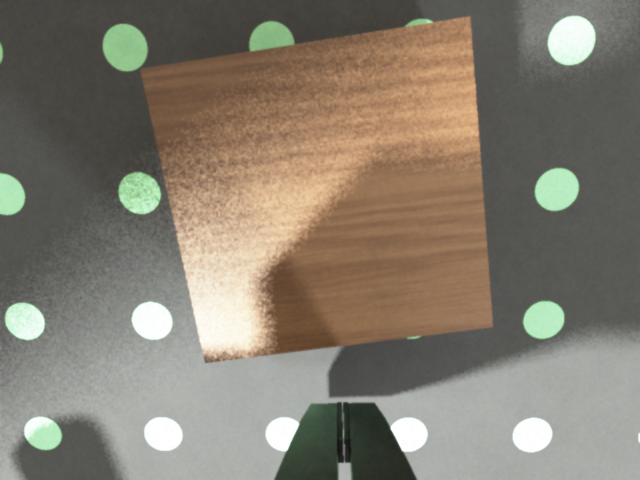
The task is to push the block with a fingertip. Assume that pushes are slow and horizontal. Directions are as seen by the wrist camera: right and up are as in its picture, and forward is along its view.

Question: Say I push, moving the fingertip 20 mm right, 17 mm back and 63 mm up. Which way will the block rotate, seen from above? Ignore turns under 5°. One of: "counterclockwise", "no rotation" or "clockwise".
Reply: counterclockwise
